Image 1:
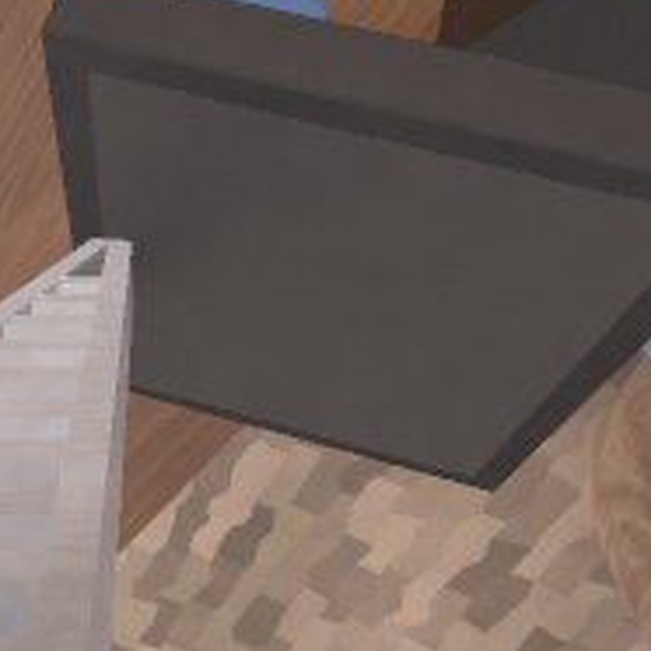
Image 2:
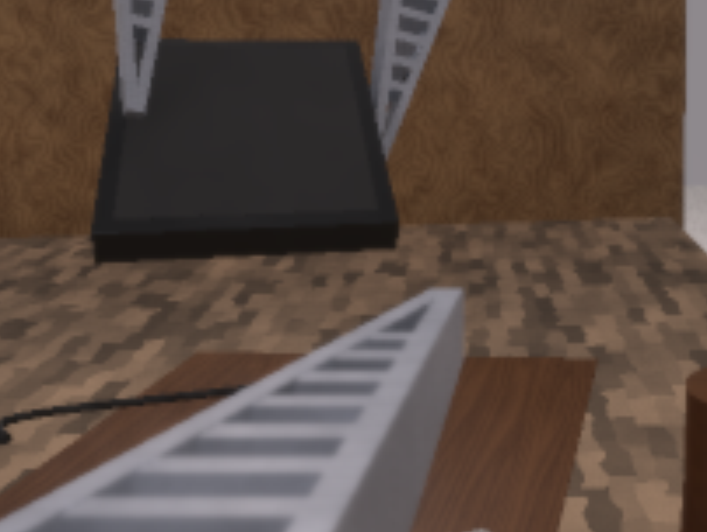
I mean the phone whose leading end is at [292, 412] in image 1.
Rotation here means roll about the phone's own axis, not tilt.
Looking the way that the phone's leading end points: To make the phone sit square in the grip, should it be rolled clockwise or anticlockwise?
anticlockwise
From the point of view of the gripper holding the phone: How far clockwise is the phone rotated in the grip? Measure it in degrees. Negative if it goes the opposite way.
15.9
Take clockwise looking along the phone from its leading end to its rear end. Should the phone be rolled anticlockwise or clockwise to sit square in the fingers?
clockwise
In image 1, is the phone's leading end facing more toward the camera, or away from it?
away
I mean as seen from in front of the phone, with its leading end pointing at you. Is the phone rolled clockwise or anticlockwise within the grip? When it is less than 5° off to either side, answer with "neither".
anticlockwise
